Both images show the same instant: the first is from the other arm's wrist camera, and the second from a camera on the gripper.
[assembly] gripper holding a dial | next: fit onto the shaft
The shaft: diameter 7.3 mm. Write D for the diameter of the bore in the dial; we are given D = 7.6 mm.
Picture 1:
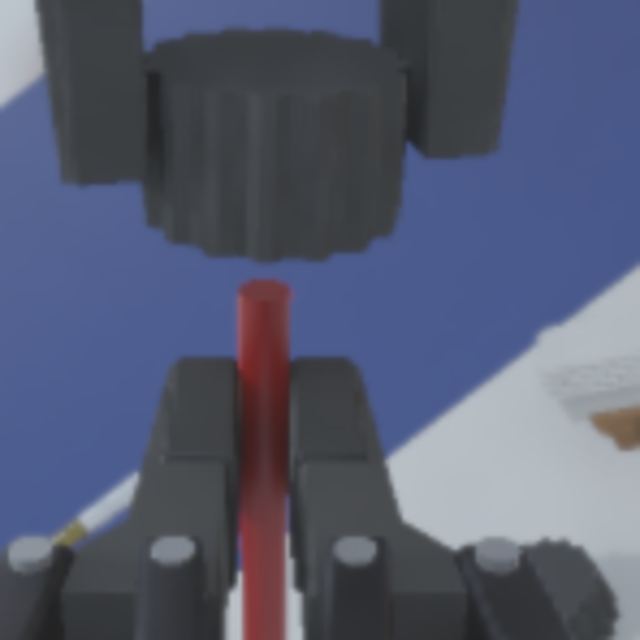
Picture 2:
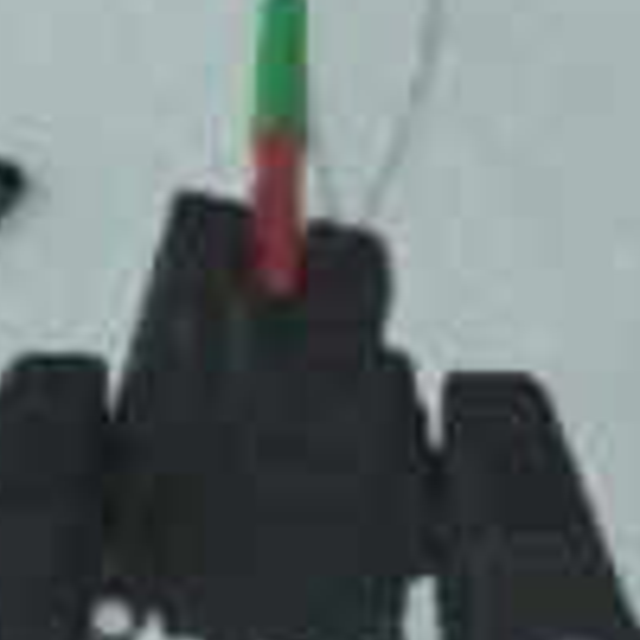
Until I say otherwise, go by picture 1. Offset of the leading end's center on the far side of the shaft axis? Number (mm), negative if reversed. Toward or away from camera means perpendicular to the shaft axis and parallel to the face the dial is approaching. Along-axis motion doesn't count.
-3.5
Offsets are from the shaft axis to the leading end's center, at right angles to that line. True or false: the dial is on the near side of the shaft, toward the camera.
True
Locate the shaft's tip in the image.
(264, 290)
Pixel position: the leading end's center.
(270, 211)
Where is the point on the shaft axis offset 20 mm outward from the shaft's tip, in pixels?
(264, 151)
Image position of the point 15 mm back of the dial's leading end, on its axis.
(274, 98)
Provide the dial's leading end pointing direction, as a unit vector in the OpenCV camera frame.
[-0.03, 0.88, 0.47]
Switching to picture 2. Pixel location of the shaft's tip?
(271, 341)
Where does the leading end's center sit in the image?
(269, 425)
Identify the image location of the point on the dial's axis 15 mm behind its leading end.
(271, 499)
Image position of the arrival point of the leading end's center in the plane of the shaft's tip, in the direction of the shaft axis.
(271, 370)
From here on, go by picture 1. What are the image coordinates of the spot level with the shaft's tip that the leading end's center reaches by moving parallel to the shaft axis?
(270, 301)
